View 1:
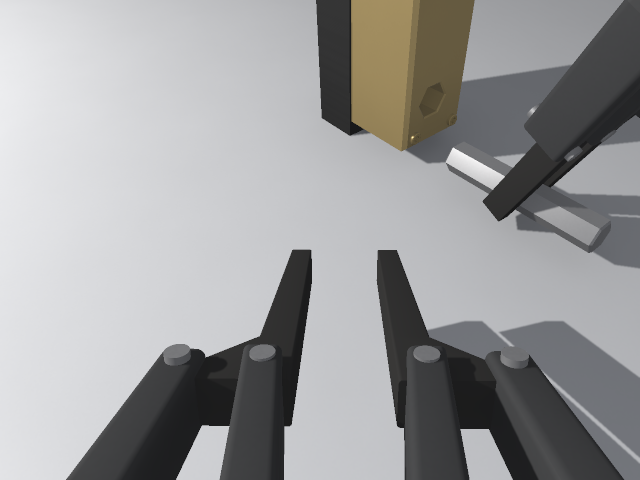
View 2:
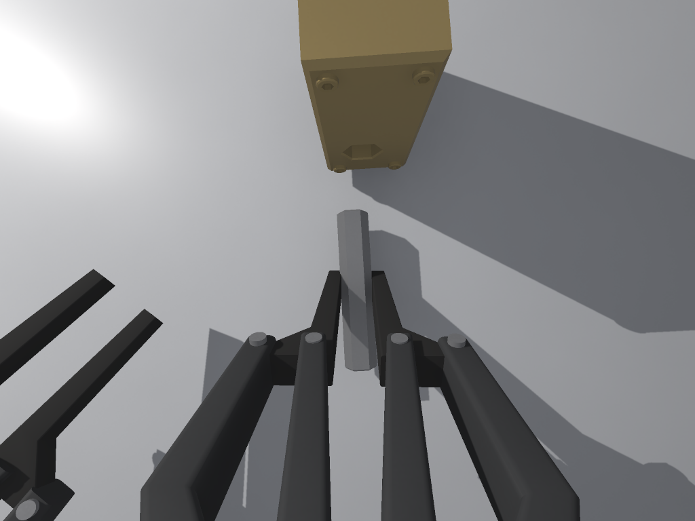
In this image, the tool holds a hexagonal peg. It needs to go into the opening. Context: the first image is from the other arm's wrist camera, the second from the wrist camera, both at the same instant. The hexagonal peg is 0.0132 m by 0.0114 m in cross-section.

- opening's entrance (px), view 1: (432, 100)
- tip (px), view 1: (455, 155)
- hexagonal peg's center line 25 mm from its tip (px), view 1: (505, 183)
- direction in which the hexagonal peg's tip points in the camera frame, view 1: [-0.63, -0.52, 0.58]
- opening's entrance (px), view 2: (362, 152)
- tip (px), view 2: (352, 212)
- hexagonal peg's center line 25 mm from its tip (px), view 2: (355, 271)
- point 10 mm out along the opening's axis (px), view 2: (363, 178)
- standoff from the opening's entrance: 20 mm
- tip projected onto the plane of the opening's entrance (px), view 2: (349, 167)
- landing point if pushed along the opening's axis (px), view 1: (420, 136)

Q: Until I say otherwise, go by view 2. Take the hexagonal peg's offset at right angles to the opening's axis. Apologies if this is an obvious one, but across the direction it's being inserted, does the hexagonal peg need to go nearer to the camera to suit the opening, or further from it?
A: nearer

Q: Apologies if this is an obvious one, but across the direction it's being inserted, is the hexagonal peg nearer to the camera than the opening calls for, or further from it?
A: further

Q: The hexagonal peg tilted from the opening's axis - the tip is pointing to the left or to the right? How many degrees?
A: 0 degrees
